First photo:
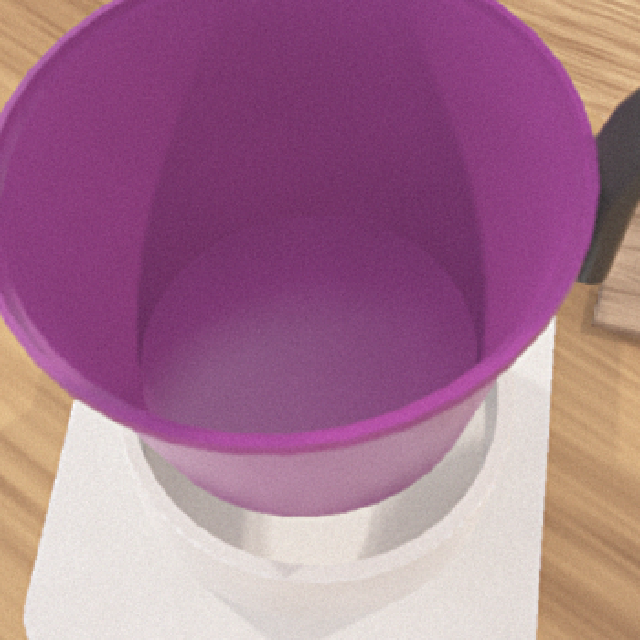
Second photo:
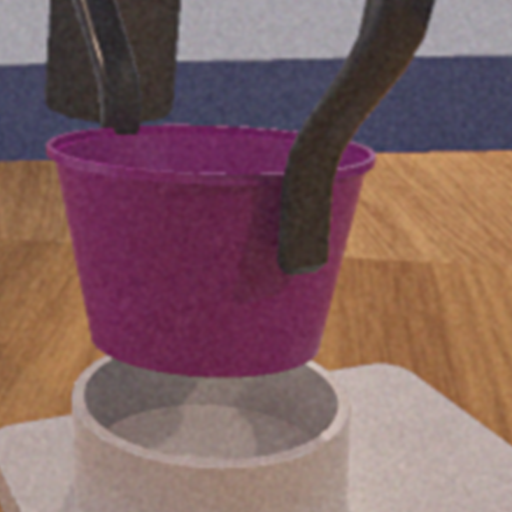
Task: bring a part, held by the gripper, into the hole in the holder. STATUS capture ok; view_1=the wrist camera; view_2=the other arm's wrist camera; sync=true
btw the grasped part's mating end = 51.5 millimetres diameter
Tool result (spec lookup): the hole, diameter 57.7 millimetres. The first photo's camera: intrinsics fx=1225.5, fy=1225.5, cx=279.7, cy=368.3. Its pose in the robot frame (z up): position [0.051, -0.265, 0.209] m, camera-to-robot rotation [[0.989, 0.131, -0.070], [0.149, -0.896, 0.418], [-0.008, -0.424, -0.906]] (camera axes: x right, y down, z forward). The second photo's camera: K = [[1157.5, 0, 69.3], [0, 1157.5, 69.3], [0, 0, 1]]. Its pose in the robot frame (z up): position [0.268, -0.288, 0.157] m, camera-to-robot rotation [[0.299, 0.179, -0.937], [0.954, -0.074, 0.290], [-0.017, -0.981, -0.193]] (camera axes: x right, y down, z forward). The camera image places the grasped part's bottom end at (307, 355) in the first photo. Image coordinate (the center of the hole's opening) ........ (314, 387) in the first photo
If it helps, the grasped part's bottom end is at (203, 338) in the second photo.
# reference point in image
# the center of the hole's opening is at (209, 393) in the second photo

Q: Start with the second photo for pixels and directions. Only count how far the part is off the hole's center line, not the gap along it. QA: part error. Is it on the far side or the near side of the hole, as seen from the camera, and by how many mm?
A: Far side, 1 mm
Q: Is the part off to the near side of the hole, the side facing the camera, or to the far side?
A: far
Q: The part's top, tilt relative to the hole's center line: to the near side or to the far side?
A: far side
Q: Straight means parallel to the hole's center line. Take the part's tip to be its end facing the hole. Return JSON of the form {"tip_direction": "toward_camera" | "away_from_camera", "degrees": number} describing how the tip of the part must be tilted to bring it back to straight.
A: {"tip_direction": "away_from_camera", "degrees": 6}
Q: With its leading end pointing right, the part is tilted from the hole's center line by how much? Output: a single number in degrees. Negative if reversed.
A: -1
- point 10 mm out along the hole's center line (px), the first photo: (316, 359)
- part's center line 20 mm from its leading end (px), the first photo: (296, 280)
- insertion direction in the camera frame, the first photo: [0.01, 0.42, 0.91]
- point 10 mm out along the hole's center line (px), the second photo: (209, 352)
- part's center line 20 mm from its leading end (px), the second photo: (205, 251)
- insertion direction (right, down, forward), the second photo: [0.02, 0.98, 0.19]
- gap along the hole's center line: 13 mm
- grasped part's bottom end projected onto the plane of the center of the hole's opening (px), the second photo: (203, 392)
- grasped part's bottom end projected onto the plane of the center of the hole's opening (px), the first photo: (306, 391)
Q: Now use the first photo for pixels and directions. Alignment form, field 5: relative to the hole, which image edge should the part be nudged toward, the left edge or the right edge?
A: Right edge
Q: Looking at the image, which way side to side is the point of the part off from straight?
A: Right
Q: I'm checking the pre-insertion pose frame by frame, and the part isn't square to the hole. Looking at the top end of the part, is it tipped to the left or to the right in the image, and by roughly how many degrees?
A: To the left, about 5°
